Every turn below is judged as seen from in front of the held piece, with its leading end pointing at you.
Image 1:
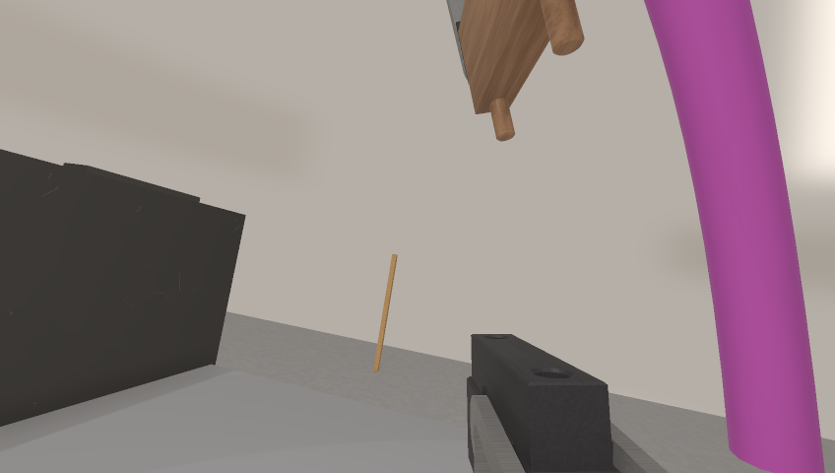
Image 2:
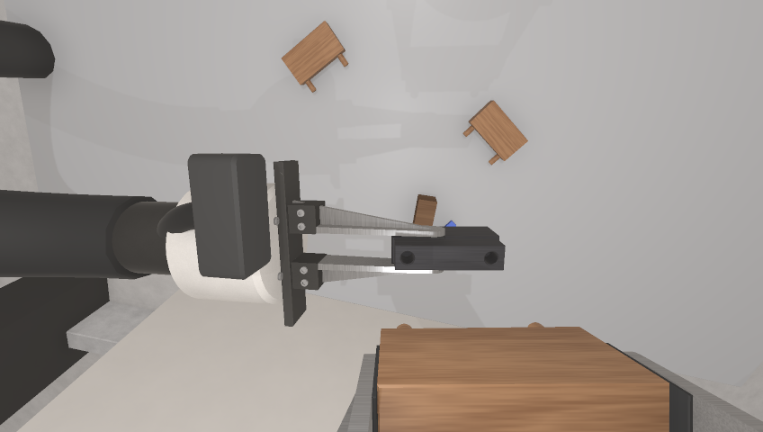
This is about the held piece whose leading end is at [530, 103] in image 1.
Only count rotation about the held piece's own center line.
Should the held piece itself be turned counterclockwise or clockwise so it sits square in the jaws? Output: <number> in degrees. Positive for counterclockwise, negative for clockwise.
0
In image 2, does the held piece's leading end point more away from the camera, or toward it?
Away
